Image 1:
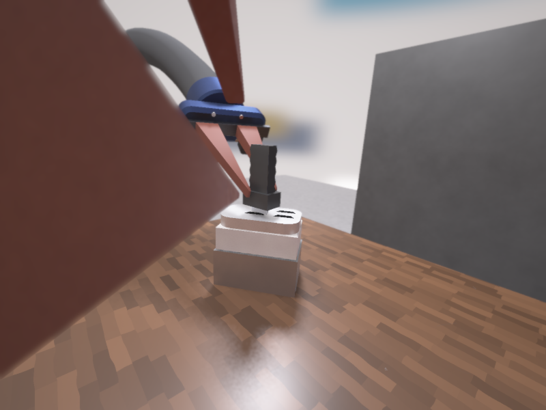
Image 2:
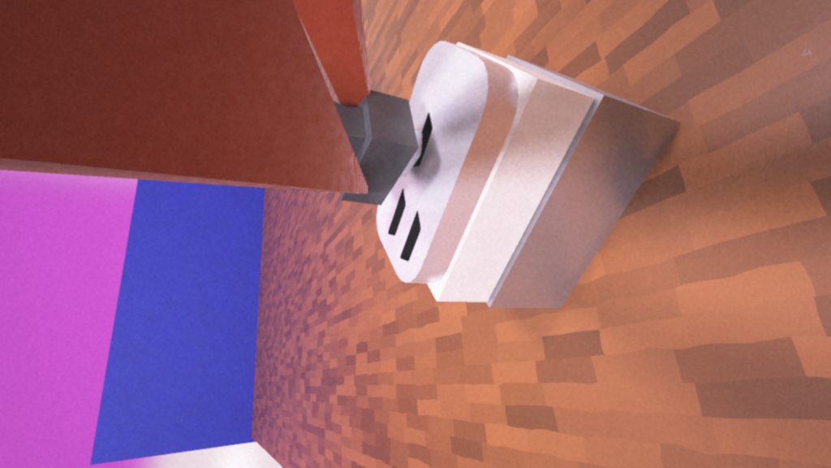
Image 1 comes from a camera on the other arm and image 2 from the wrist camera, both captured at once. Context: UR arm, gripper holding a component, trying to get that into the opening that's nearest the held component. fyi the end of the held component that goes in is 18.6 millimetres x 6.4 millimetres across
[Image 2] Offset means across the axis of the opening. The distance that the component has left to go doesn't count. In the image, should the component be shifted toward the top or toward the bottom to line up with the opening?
Toward the top
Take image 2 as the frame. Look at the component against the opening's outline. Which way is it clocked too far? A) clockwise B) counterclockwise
A
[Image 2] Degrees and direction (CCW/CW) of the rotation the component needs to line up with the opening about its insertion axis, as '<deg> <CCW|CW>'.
26 CCW
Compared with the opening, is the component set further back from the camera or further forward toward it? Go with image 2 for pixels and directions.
Further back
